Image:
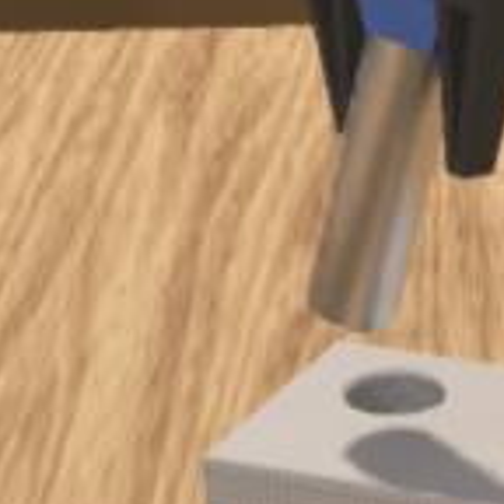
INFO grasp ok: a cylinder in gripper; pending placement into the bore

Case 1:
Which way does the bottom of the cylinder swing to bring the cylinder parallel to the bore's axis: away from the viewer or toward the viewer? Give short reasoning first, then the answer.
If it were straight, the cylinder would be seen about 67° from end-on
It's seen about 57° from end-on
Its top leans 67 - 57 = 10° toward the viewer, so its bottom points away from the viewer
Final answer: toward

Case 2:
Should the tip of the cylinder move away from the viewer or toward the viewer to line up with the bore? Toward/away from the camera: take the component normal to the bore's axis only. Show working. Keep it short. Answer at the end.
Bottom at (349, 311), bore at (396, 391)
Gap along the axis ≈ 14.8 mm
Pushed straight in, it lands at (353, 412)
Its miss has a component of 18.7 px toward the viewer
Scale that way ≈ 3.1 px/mm
Offset = 18.7 / 3.1 = 6.0 mm
Final answer: away

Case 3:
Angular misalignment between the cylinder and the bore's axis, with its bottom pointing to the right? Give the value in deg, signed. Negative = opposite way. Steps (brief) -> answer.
Bottom at (349, 311)
30 mm back along its center line: (396, 121)
If it were straight, that would be at (341, 101)
The difference has a component of 54.4 px to the right
At about 7.65 px/mm, that's 54.4 / 7.65 = 7.1 mm
Its top leans asin(7.1 / 30) = 14° that way, so its bottom points to the left
Final answer: -14

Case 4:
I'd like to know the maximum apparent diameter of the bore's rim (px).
102 px

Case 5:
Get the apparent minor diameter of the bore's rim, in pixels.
43 px

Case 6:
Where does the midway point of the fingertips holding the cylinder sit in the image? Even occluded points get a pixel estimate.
(412, 153)

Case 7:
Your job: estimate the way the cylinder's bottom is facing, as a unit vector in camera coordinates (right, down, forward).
[-0.25, 0.88, 0.41]

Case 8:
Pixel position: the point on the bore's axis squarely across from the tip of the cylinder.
(393, 292)
